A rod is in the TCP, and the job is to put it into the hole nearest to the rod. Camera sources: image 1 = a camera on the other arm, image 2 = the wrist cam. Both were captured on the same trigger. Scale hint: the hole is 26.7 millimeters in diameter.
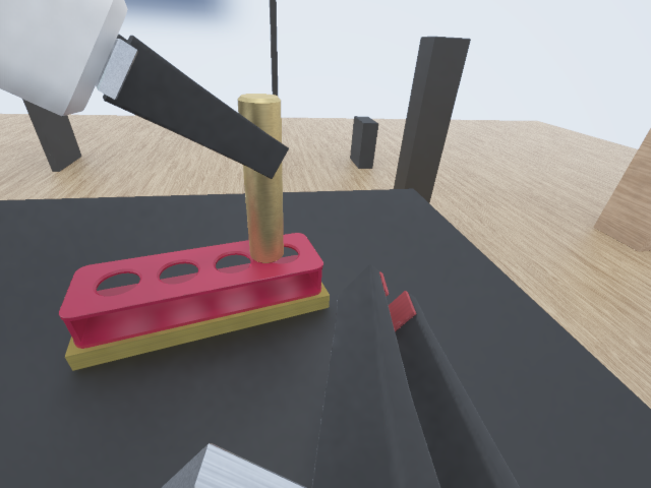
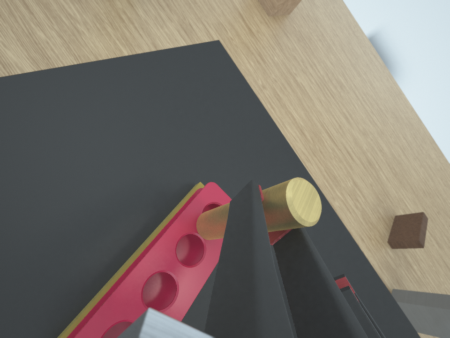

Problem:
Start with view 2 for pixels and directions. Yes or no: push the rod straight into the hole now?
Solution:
No. Move the rod 6 mm up in the image and 10 mm away from the camera. Then push it straight in.
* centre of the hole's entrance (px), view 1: [281, 253]
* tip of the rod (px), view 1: [267, 255]
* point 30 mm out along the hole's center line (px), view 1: [281, 220]
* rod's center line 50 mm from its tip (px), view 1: [264, 197]
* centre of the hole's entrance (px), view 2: [215, 216]
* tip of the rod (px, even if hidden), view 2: [208, 225]
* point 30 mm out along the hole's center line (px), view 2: [231, 211]
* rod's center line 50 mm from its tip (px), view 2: [237, 218]
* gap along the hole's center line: 0 mm
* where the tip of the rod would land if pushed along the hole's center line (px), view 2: [208, 225]
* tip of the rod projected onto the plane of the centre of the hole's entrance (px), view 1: [267, 255]
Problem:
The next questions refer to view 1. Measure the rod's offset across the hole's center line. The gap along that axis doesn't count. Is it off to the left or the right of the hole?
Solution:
left
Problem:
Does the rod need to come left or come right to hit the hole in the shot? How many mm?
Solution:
Right, 12 mm
